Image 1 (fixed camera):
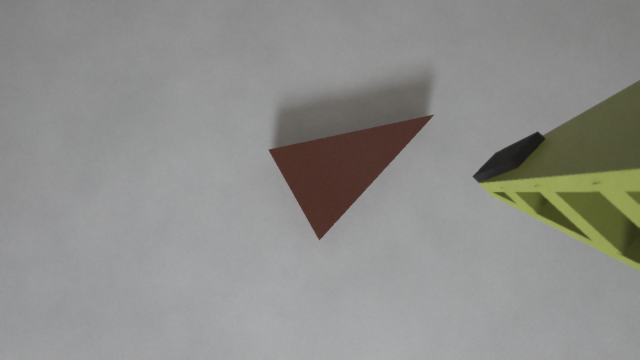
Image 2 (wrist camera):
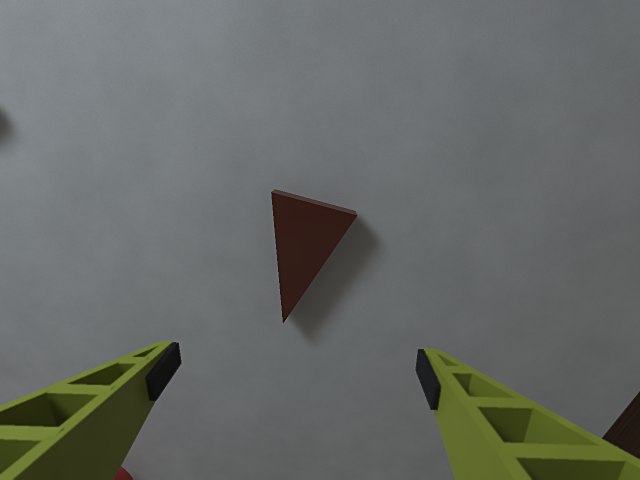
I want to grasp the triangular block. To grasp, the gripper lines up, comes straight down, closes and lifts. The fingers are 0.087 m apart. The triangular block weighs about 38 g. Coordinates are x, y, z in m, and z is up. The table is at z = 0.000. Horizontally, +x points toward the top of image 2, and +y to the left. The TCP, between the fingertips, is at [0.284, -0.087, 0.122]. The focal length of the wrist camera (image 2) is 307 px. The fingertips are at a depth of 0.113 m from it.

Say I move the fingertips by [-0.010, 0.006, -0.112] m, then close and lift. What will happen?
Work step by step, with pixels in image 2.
Open fingertips: [244, 265] and [364, 268]
Their height above the table: 0.010 m
Way in: clear.
The fingers overlap it by 0.005 m from their tips.
Width at the pads: 0.032 m
Once gripped, the pads press on it about 15° from head-on.
Weight: about 38 g
Center of mass: [303, 244], 0.017 m horizontally from the middle of where it's gripped
The pads can hold that.
Answer: It's held firmly, and lifts cleanly.
